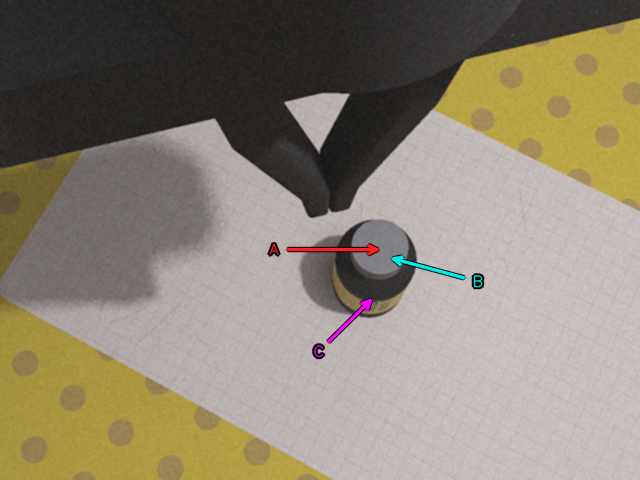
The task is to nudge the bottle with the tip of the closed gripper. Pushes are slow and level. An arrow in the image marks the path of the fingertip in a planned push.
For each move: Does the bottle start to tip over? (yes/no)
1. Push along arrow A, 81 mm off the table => yes
